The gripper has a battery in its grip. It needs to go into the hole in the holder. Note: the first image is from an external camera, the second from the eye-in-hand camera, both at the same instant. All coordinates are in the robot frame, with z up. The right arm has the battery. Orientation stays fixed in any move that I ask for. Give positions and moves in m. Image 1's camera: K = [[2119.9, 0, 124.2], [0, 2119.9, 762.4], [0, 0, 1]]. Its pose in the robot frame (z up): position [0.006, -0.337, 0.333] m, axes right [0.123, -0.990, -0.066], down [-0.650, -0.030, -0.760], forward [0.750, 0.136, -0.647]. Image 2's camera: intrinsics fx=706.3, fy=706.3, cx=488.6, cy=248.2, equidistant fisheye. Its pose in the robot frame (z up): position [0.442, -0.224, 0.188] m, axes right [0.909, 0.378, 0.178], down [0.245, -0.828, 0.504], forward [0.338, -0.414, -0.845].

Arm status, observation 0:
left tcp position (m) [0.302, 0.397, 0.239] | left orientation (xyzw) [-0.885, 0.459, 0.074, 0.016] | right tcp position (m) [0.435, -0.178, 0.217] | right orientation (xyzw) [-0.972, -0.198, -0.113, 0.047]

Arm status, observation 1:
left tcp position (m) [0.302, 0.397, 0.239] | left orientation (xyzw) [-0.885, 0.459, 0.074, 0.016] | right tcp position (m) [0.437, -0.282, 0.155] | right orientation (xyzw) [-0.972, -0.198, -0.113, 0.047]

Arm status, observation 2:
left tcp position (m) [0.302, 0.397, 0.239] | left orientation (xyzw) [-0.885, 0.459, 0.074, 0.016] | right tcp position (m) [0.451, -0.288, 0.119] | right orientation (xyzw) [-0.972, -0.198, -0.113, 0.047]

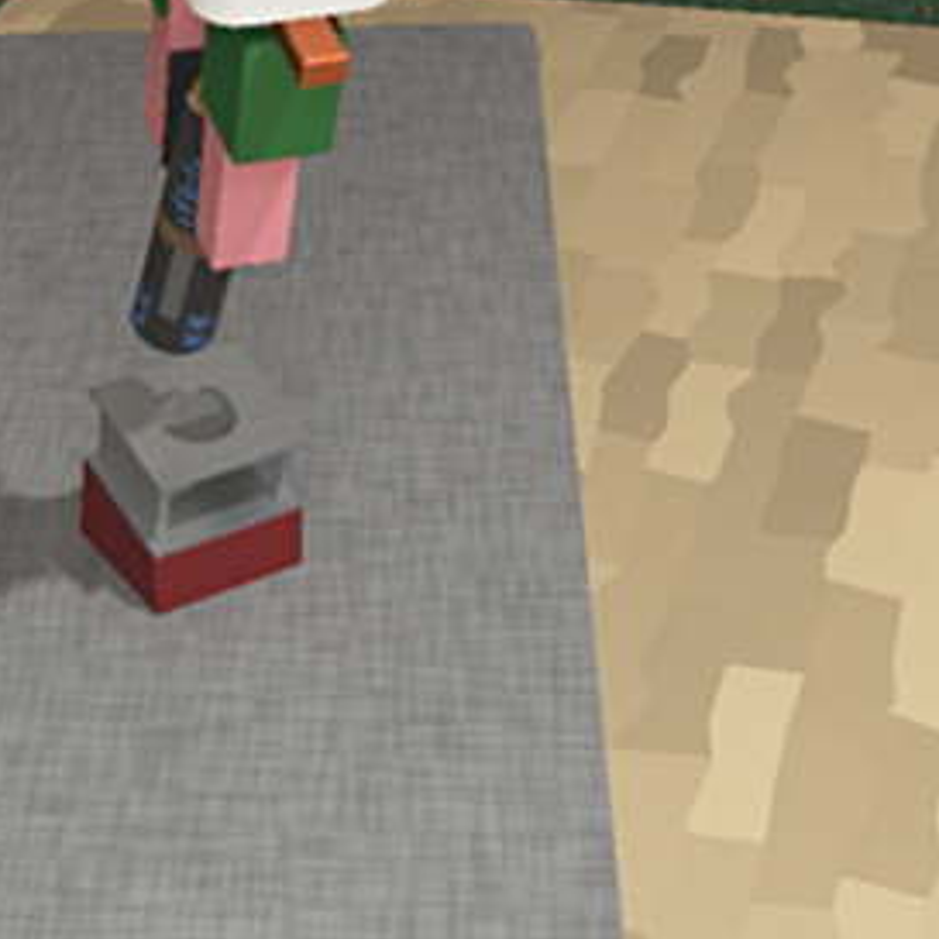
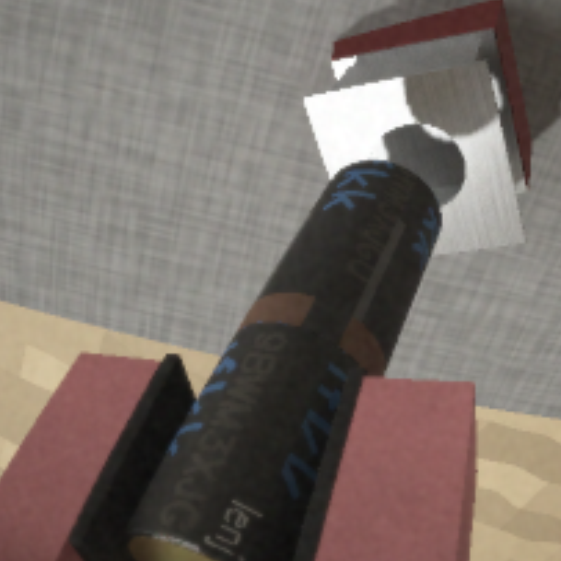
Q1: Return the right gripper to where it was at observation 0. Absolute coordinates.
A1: [0.435, -0.178, 0.217]

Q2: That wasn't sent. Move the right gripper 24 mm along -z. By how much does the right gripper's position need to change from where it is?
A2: [0.000, 0.000, -0.024]

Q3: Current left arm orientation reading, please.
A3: [-0.885, 0.459, 0.074, 0.016]
